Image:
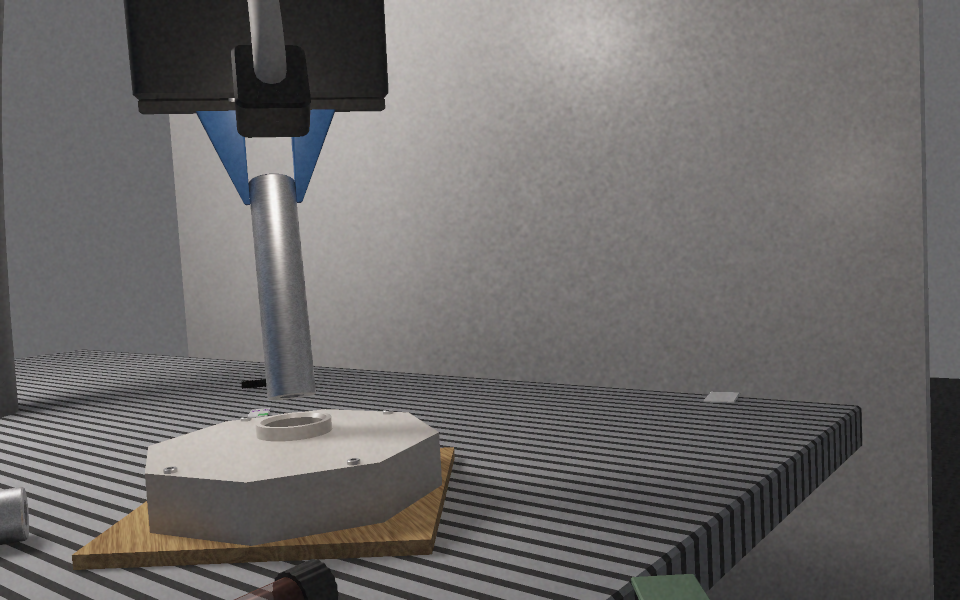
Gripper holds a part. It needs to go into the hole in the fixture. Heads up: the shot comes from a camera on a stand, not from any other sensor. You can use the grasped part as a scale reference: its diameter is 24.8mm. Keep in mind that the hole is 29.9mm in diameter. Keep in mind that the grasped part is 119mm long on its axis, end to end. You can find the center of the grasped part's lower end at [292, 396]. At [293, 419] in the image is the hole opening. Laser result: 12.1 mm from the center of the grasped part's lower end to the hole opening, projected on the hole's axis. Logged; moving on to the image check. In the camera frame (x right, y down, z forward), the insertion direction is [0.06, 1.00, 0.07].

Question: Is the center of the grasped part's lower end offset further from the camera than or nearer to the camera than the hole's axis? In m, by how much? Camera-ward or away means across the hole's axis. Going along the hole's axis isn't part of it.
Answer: Hard to tell from this view: somewhere between 0.0020 m nearer and 0.0100 m further. I'd look again from closer, or from another side.

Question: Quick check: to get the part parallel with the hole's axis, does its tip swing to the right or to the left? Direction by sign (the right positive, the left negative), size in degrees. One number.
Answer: -1

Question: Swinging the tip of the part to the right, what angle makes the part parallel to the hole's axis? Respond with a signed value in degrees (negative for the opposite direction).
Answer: -1

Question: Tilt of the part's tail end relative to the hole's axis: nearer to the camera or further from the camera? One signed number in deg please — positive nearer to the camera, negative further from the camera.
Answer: -16

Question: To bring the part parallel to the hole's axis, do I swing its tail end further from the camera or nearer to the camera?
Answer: nearer
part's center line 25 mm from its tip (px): [287, 349]
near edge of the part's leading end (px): [291, 393]
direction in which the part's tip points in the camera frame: [0.14, 0.97, -0.20]
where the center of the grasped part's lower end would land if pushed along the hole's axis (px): [293, 419]
